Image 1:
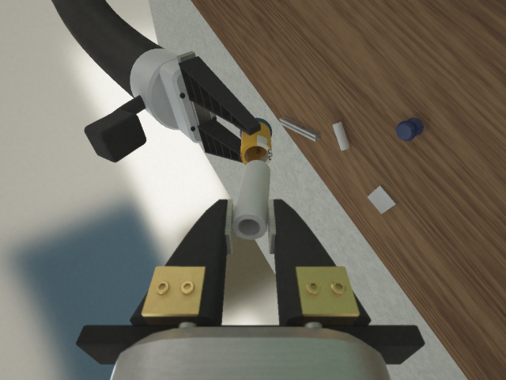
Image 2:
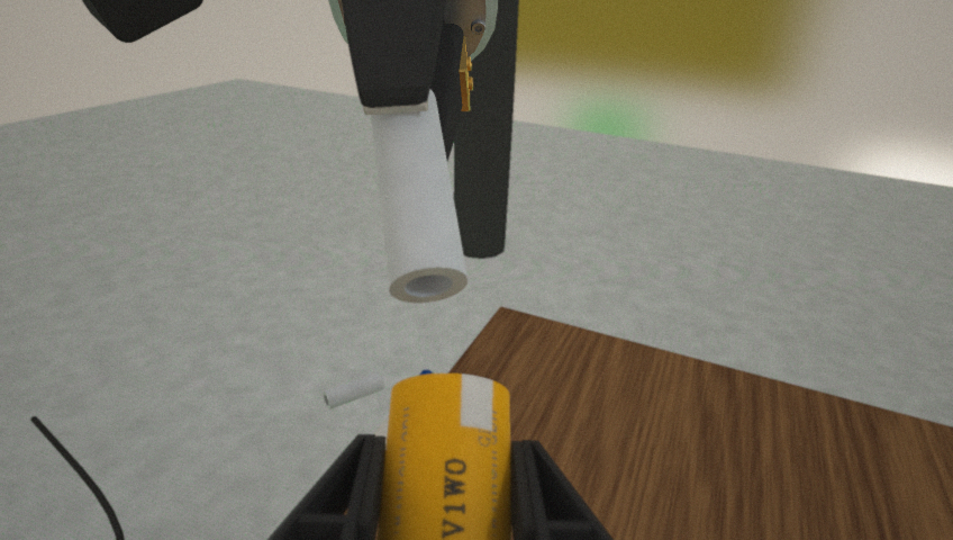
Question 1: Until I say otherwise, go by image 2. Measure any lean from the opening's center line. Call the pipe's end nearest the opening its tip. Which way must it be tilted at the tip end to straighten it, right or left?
left
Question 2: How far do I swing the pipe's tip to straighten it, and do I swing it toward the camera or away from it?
4°, toward the camera
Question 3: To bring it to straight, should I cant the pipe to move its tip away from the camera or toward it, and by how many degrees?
Tip toward the camera, 4°
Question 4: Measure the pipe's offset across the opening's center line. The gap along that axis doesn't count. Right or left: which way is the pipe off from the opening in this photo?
It's off to the left.
